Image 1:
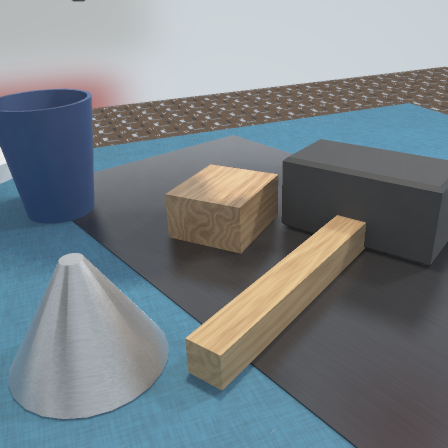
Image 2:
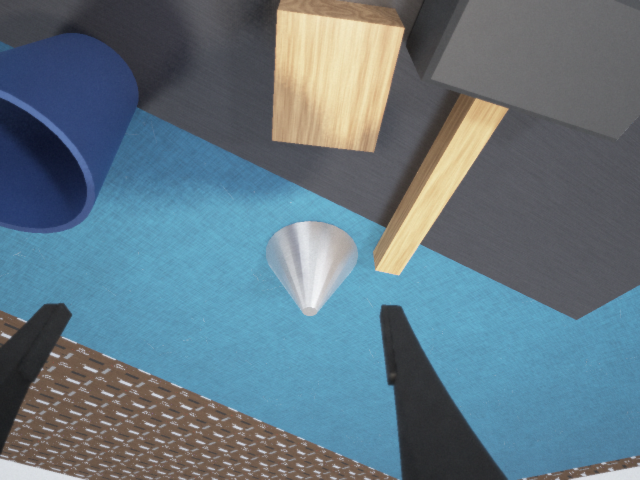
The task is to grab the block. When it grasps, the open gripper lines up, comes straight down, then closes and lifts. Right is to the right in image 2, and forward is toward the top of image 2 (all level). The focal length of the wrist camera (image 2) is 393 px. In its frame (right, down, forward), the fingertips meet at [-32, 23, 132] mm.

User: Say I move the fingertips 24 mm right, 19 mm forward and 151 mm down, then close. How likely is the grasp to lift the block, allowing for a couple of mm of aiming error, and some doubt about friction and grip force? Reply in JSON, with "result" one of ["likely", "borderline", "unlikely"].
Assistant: {"result": "likely"}

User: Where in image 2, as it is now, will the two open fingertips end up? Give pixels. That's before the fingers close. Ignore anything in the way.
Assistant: [218, 79] and [398, 78]
